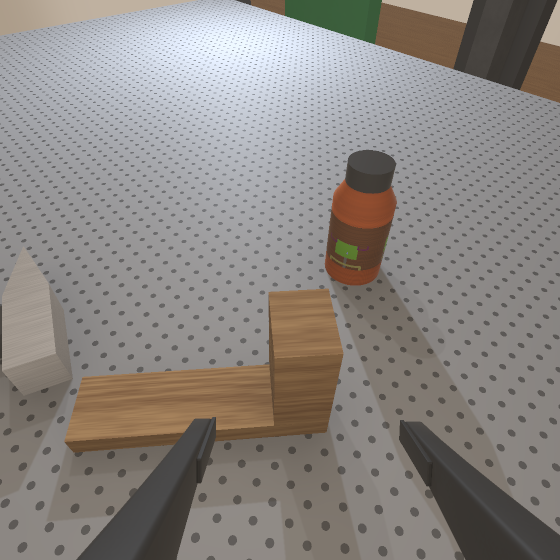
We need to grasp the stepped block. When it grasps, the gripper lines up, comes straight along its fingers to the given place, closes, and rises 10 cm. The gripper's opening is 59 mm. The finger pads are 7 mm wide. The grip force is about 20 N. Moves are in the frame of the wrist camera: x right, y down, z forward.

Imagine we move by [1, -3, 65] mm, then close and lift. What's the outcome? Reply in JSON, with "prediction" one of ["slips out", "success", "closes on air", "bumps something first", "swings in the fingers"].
{"prediction": "success"}

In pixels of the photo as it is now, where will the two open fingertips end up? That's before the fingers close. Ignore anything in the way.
[240, 372] and [362, 374]

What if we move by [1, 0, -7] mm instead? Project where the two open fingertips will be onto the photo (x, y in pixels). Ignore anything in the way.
[216, 435] and [410, 438]

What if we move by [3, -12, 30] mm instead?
[235, 369] and [384, 371]
